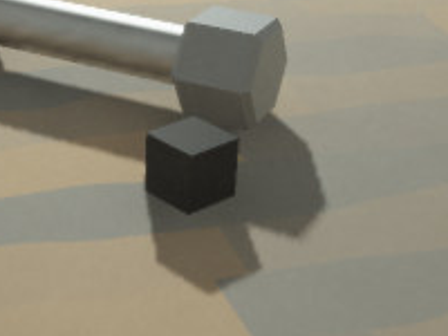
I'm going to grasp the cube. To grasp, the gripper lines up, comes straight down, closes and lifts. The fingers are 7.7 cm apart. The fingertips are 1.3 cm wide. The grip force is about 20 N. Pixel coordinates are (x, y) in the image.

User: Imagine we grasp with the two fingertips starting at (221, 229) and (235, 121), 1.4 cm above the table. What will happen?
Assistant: It slips out as the fingers close.
